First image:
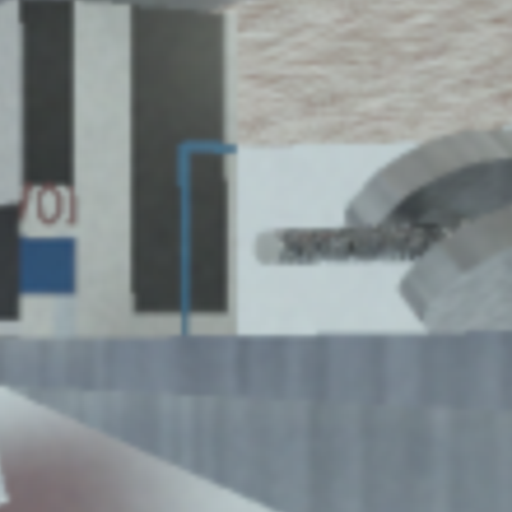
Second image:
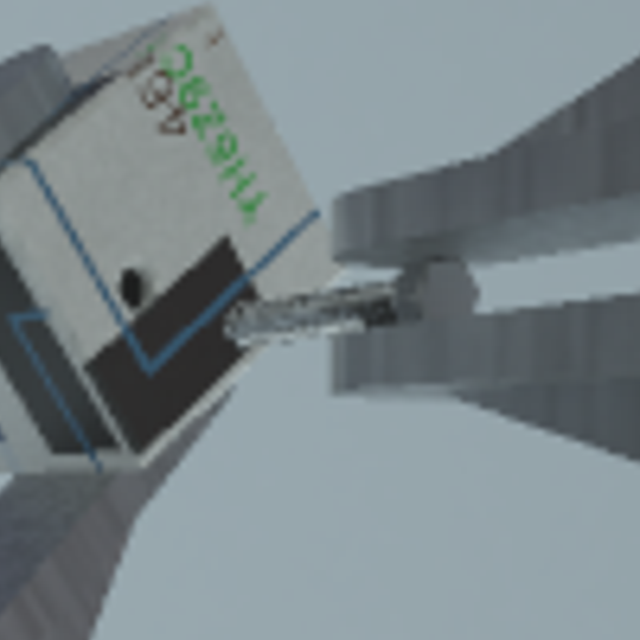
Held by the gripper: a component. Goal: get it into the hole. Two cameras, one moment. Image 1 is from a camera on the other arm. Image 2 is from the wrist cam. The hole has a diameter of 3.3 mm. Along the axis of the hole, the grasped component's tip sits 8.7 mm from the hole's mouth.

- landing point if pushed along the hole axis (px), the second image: [155, 336]
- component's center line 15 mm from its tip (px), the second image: [408, 301]

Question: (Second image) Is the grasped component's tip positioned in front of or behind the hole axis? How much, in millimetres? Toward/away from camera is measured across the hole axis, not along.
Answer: behind, 1 mm

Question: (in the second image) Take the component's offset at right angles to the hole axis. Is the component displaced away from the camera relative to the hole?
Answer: Yes
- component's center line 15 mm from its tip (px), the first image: [422, 241]
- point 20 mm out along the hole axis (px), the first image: [369, 208]
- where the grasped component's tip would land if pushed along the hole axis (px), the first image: [176, 245]
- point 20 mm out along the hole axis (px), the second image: [357, 253]
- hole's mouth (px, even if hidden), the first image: [166, 201]
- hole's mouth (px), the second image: [140, 287]
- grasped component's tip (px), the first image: [266, 247]

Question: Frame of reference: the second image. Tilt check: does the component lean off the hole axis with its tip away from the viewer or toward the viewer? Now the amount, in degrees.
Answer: away, 4°

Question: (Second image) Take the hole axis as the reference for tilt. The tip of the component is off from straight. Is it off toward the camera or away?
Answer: away
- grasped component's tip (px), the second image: [241, 326]

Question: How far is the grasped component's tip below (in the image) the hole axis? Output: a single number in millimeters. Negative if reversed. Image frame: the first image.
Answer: 3

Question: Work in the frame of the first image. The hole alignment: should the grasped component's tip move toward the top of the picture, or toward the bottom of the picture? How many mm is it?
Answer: up, 3 mm
